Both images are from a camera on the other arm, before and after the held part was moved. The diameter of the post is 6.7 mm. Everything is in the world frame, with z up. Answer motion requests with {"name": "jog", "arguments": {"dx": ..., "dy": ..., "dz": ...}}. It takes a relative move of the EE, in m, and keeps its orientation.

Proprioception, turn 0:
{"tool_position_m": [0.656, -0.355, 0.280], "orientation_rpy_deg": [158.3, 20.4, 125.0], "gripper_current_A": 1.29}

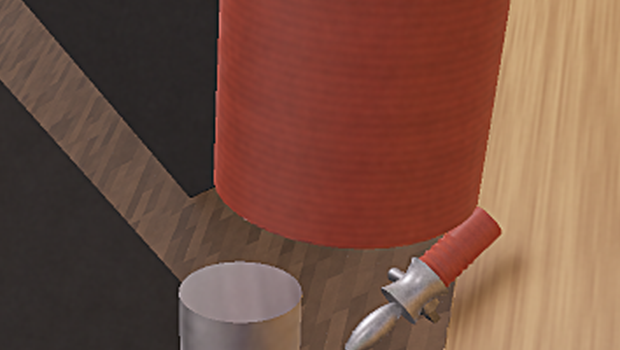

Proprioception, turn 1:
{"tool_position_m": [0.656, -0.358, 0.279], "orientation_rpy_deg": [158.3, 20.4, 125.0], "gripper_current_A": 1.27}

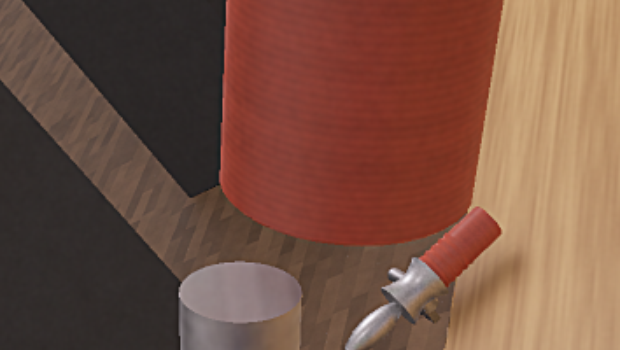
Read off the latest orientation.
[158.3, 20.4, 125.0]
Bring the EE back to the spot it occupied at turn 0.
{"name": "jog", "arguments": {"dx": 0.000, "dy": 0.003, "dz": 0.001}}
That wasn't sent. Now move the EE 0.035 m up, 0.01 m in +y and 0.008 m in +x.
{"name": "jog", "arguments": {"dx": 0.008, "dy": 0.010, "dz": 0.035}}
